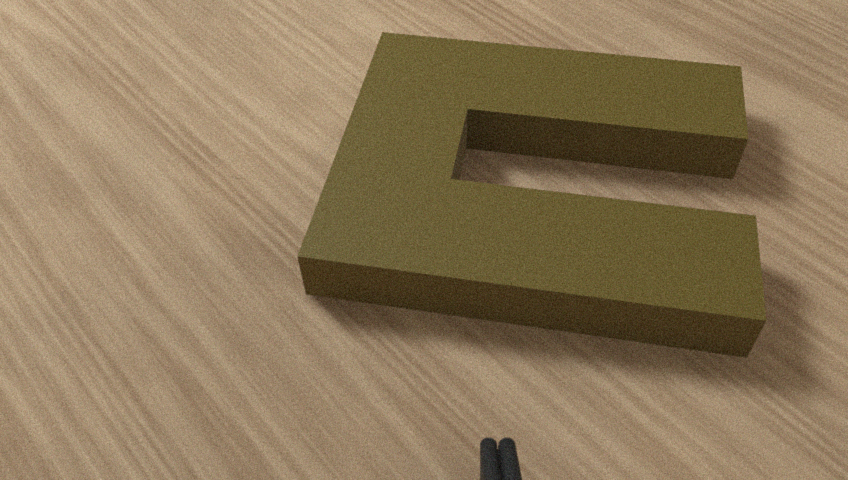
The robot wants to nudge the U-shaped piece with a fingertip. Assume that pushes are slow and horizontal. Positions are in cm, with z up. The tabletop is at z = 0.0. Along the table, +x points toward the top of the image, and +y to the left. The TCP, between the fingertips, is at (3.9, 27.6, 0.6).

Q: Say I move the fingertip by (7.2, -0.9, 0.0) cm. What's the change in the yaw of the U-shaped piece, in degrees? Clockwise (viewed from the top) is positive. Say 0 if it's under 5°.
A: 0

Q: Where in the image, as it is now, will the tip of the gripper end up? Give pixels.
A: (517, 196)
